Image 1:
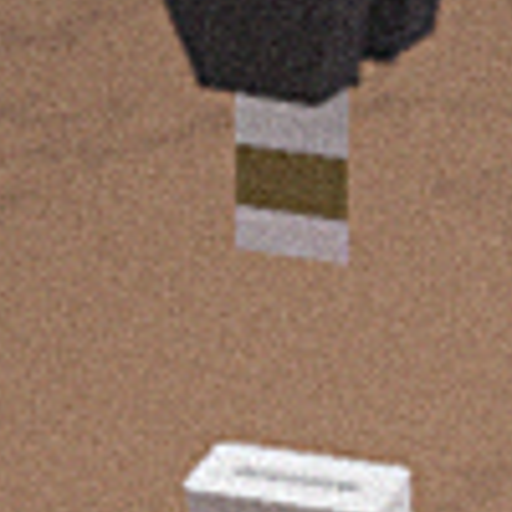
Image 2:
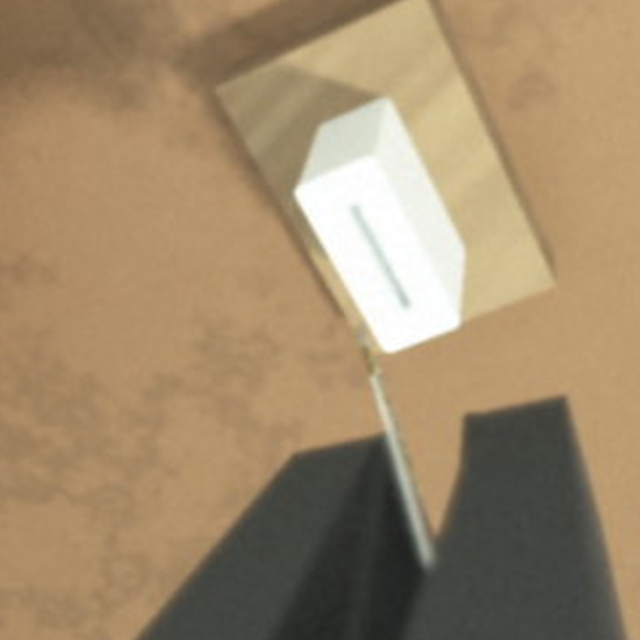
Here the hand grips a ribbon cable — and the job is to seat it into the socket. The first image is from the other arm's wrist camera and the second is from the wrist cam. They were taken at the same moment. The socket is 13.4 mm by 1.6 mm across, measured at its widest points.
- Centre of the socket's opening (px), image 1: [296, 478]
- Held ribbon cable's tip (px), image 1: [291, 255]
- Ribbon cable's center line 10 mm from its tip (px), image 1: [291, 149]
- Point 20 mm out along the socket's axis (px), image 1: [276, 299]
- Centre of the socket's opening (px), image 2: [380, 259]
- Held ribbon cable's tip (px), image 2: [380, 384]
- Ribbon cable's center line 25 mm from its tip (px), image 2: [426, 534]
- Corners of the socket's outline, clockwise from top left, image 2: [343, 208], [357, 202], [414, 308], [401, 313]
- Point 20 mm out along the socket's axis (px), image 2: [359, 360]
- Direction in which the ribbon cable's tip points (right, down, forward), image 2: [-0.21, -0.53, 0.82]
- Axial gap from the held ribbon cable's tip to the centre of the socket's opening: 23.8 mm
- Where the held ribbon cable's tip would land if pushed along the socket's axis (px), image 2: [401, 261]
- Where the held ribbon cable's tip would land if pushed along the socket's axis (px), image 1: [314, 470]

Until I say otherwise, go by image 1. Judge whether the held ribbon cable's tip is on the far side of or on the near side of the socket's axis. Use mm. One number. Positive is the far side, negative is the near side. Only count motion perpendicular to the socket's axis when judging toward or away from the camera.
1.3

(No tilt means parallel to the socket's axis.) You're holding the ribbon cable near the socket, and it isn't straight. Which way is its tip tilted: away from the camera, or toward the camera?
toward

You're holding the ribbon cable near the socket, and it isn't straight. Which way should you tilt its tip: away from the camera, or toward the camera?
away

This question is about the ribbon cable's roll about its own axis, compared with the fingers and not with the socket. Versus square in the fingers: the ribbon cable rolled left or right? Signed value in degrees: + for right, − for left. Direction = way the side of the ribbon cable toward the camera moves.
0

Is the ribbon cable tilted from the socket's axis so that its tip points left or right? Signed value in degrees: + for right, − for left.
-6

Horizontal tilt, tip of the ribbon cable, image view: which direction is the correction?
Right

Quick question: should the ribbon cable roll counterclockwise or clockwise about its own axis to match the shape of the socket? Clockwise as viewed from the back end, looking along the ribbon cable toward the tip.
Counterclockwise

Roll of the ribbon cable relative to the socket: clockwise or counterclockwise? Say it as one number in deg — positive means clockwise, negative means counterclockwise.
9

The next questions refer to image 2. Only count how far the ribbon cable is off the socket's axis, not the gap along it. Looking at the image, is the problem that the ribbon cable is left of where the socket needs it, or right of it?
It's right of it.
